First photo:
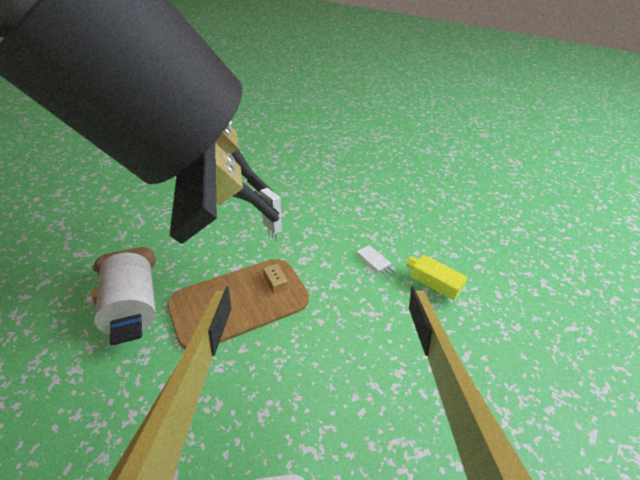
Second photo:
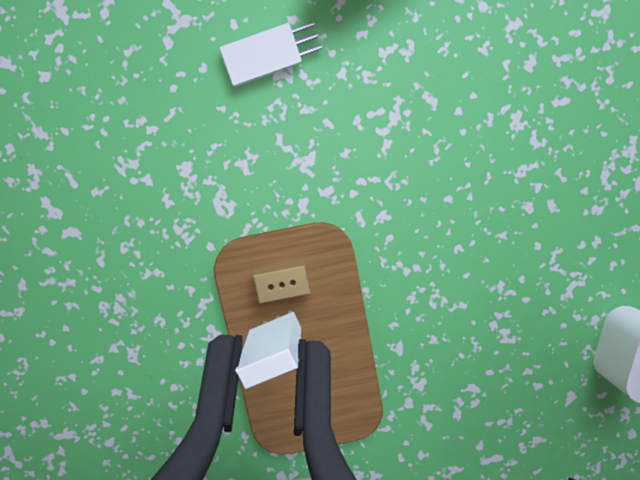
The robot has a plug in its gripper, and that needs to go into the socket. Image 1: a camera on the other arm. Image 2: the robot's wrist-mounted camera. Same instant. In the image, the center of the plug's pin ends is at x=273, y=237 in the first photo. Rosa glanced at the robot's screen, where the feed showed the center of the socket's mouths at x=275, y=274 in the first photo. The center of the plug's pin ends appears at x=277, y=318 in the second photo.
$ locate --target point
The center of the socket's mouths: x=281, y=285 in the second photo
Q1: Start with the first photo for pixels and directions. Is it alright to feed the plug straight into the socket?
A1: Not yet. Roll the plug 13 deg clockwise, as seen from its back end. Then push it straight in.
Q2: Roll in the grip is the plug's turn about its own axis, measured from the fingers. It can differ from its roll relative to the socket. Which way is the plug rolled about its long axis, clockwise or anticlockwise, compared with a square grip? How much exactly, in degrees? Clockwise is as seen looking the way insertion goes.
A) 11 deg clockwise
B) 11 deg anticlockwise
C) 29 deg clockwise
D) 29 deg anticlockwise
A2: D
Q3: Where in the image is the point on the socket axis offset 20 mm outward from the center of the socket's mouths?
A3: x=273, y=250
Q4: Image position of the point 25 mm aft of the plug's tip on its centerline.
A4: x=270, y=200
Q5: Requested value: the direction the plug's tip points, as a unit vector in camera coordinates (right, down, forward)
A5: [-0.02, 0.78, 0.63]
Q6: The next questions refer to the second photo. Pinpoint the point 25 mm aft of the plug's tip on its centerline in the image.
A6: x=268, y=360
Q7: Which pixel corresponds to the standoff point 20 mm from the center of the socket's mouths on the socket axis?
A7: x=279, y=305
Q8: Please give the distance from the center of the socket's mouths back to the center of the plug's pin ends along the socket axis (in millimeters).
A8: 29.6 mm
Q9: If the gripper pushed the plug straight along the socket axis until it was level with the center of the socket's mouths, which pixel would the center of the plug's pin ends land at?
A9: x=282, y=285
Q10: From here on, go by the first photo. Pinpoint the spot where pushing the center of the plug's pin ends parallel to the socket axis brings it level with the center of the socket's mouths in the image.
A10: x=274, y=274
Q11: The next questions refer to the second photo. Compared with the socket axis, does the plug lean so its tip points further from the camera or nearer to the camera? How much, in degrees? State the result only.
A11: Nearer, 1 deg
